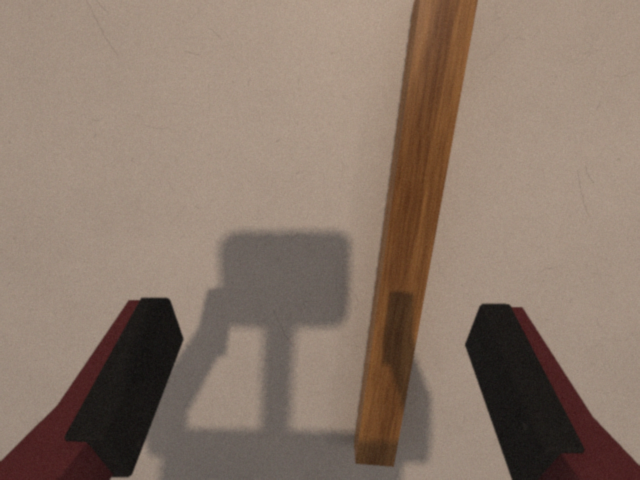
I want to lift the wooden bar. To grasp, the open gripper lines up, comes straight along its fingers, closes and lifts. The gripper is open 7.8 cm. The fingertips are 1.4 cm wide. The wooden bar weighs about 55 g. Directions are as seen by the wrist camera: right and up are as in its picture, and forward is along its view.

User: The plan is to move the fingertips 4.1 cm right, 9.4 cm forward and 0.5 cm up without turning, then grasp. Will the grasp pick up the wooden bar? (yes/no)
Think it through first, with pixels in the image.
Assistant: Open fingertips: (326, 271) and (477, 274)
Their height above the table: 1.4 cm
Way in: clear.
The fingers overlap it by 0.4 cm from their tips.
Width at the pads: 2.4 cm
Once gripped, the pads press on it about 5° from head-on.
Weight: about 55 g
Center of mass: (402, 270)
The pads can hold that.
Answer: yes

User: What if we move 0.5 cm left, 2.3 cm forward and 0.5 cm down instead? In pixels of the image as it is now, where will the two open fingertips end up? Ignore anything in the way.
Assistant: (191, 319) and (428, 323)

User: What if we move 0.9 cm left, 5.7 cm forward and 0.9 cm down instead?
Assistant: (208, 312) and (394, 315)

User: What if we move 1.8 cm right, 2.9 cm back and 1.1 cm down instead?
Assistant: (214, 408) and (629, 417)
